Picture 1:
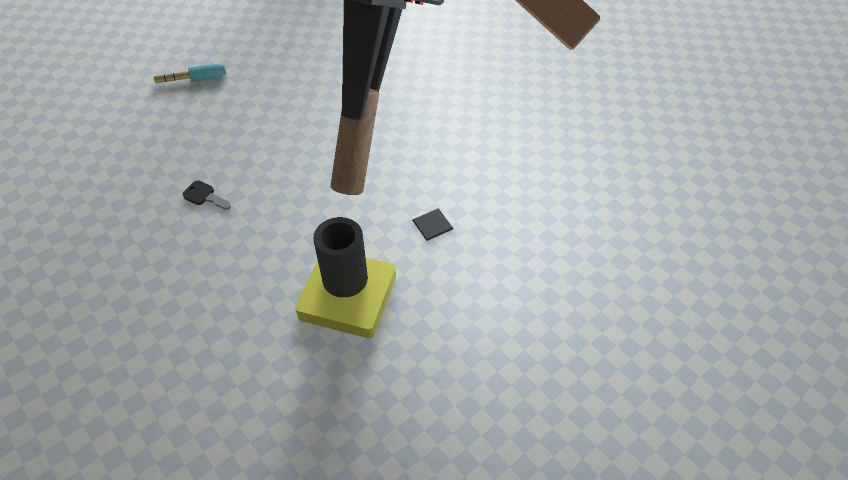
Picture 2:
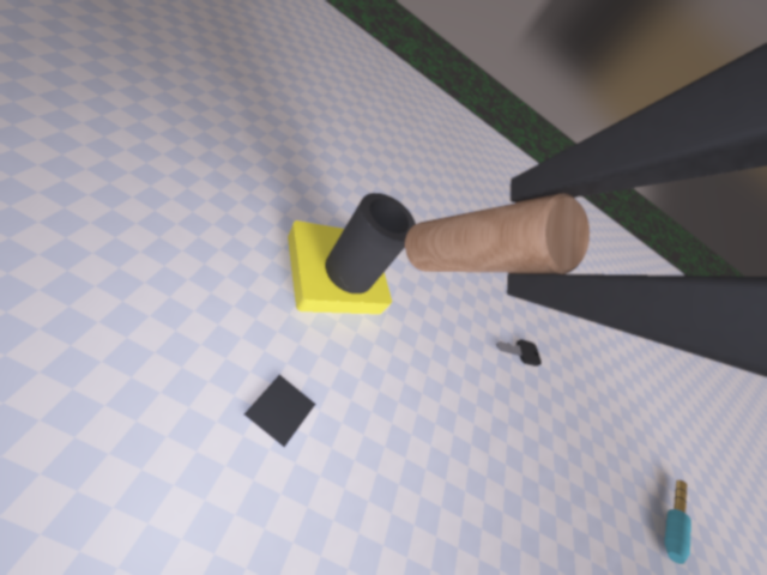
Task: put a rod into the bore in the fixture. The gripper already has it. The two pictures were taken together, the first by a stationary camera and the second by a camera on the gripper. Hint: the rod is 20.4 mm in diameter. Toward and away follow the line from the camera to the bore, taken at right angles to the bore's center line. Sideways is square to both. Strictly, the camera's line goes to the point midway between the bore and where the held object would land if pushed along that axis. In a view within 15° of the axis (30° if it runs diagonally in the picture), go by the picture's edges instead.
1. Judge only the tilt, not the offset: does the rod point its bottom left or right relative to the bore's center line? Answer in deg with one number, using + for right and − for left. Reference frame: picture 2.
-21.5

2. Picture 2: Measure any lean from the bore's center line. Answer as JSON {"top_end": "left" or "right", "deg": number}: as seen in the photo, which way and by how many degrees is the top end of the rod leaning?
{"top_end": "right", "deg": 21.5}

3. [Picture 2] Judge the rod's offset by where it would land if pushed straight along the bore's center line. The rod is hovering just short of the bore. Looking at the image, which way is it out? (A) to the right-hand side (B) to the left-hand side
A

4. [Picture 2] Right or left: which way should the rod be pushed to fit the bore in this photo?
It should be pushed to the left.

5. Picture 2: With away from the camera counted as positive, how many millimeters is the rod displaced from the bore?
-17 mm

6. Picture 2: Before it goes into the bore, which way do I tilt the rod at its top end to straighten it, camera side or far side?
Far side

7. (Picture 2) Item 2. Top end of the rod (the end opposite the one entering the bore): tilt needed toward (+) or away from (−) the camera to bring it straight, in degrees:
-28.2°

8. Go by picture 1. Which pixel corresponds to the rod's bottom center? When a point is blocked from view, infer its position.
(346, 190)

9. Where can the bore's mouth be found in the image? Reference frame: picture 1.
(338, 235)

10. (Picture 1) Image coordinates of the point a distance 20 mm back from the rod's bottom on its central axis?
(351, 158)

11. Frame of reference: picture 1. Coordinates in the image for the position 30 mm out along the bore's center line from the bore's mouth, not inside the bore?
(332, 203)

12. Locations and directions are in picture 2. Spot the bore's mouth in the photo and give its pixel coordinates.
(389, 215)

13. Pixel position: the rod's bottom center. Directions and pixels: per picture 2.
(424, 246)

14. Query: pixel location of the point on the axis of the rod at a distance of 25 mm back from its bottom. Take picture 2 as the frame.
(467, 242)

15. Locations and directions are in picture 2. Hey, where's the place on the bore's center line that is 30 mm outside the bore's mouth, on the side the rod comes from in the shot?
(425, 165)

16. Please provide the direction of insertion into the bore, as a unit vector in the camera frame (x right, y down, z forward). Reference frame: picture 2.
[-0.47, 0.53, 0.71]

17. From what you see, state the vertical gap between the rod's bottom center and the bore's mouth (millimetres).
11

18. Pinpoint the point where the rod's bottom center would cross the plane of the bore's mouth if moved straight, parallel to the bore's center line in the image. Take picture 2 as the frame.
(410, 262)

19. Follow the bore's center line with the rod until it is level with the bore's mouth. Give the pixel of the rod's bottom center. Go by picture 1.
(348, 202)

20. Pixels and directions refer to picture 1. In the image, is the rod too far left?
No

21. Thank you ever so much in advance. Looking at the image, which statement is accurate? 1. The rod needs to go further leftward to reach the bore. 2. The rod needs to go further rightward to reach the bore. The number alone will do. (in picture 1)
1
